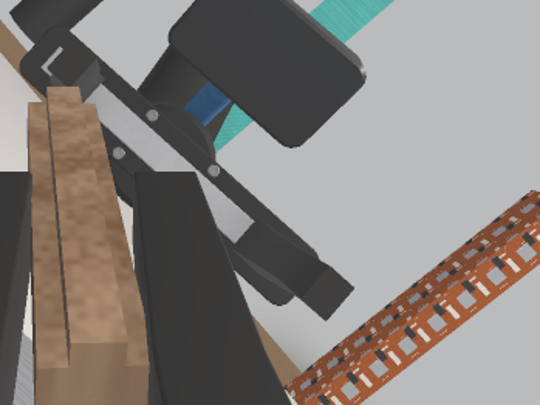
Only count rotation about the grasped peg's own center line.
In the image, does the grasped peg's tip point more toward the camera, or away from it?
Away
